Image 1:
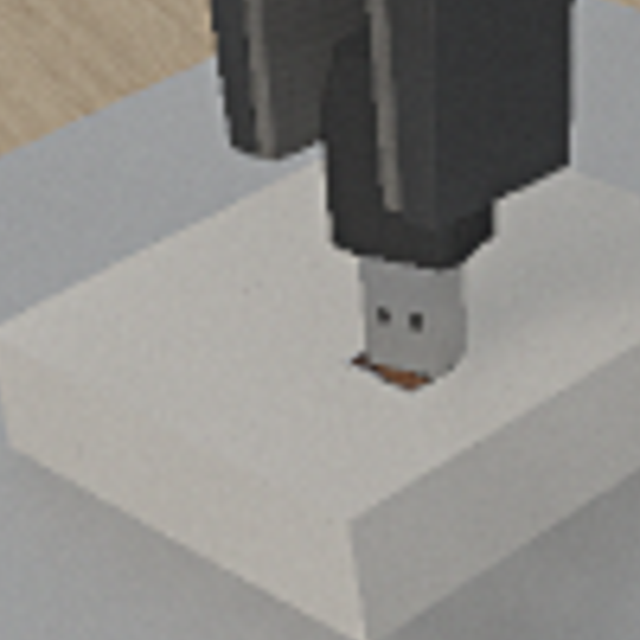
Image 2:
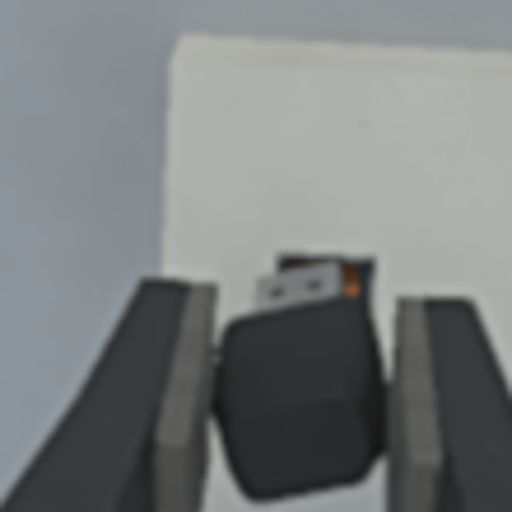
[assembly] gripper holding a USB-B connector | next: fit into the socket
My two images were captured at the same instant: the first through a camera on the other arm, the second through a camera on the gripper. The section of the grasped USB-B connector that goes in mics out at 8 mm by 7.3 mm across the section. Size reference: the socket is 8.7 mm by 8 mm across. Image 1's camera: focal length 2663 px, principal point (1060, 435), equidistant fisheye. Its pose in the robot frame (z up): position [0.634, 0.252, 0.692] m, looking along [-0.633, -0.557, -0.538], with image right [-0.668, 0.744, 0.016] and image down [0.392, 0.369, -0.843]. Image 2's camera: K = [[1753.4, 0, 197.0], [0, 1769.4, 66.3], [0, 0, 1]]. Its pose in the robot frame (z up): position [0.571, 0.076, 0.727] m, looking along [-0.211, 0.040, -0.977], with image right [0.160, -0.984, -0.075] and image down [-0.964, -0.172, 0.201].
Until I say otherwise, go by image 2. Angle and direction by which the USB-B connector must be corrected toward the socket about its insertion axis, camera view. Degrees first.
17° clockwise
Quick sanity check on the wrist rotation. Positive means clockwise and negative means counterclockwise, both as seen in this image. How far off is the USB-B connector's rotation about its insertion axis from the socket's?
-17°
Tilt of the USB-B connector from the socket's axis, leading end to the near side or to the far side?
near side
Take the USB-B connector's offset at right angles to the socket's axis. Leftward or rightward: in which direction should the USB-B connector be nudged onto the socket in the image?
Rightward
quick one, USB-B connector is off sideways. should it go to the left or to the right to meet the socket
to the right
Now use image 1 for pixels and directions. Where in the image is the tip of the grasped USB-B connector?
(423, 354)
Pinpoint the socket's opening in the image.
(410, 358)
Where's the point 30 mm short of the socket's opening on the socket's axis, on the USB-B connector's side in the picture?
(376, 68)
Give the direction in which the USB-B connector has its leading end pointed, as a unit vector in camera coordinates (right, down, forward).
[-0.04, 0.86, 0.51]
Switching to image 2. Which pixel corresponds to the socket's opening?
(323, 298)
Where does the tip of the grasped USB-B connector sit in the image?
(306, 302)
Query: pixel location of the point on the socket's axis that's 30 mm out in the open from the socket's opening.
(322, 423)
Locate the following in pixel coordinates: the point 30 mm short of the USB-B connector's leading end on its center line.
(298, 443)
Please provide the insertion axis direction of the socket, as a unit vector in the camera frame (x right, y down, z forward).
[0.08, -0.20, 0.98]
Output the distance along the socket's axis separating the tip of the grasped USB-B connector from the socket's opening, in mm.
0.8 mm
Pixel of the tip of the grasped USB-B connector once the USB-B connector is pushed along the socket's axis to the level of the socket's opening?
(306, 299)
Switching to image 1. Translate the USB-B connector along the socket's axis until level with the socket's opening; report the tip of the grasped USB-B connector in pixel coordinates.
(424, 362)
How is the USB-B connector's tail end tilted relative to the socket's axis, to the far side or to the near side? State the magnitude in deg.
far side, 1°
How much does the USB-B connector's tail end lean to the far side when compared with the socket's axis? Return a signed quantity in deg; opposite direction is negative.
1
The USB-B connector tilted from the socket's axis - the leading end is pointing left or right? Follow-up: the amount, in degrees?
left, 2°
